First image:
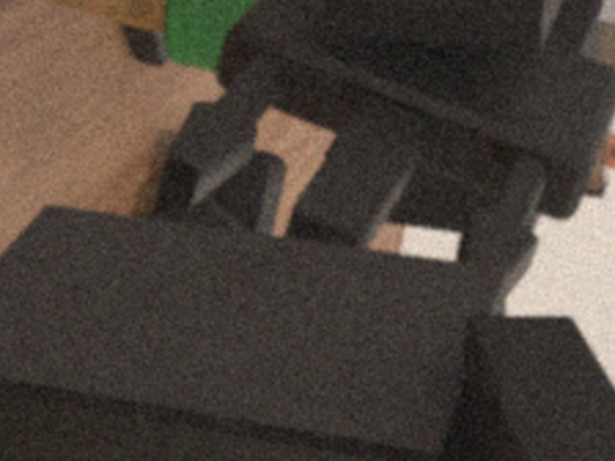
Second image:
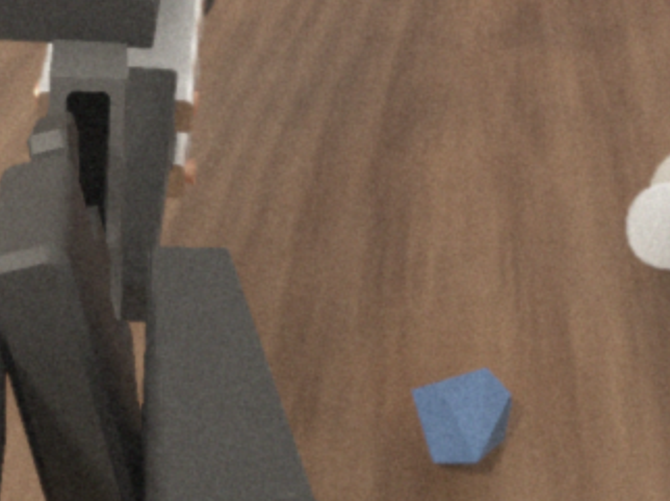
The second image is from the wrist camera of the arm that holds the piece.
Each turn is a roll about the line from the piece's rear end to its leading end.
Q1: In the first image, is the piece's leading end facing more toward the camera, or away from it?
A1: toward
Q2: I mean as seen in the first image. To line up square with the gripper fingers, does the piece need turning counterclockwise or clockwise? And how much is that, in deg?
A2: counterclockwise, 15.7 degrees
